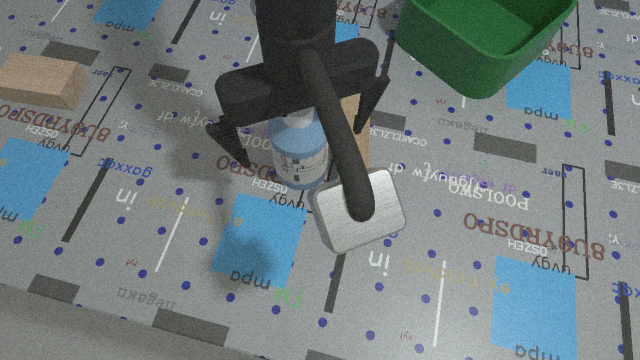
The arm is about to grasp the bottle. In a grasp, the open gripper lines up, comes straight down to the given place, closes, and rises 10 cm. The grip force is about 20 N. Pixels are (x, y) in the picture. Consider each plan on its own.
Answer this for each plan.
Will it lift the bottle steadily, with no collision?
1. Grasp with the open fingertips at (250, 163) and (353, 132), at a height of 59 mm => Yes.
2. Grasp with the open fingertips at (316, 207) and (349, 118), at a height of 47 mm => No.
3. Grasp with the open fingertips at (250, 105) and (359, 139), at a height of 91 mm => Yes.
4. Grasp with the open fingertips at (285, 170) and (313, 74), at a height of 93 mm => Yes.
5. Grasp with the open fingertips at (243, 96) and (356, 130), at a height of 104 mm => Yes.
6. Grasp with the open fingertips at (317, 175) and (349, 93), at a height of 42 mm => No.
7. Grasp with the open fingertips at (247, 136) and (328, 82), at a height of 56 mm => No.
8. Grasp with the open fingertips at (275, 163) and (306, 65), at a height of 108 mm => Yes.
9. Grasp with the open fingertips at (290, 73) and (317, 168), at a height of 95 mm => Yes.
